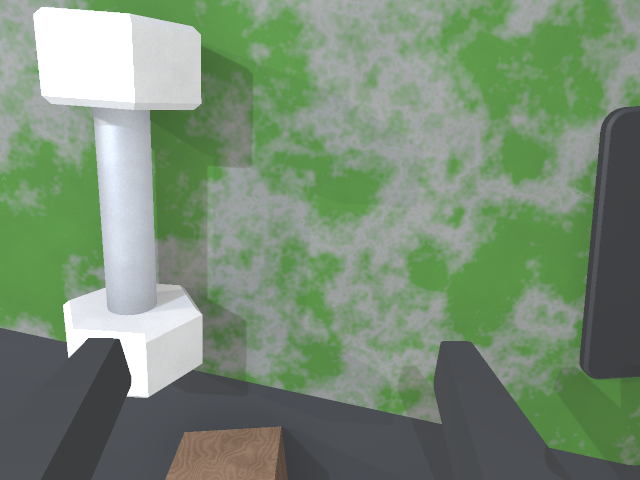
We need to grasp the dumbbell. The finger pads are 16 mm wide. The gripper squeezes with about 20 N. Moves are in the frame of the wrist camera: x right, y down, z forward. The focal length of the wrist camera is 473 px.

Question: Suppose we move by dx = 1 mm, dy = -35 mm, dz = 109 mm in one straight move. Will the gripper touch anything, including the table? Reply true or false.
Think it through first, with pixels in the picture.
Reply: Path of the gripper's tip: (281, 360) to (302, 228)
Height above the table: 154 mm to 40 mm
Nothing is in the way.
Answer: false
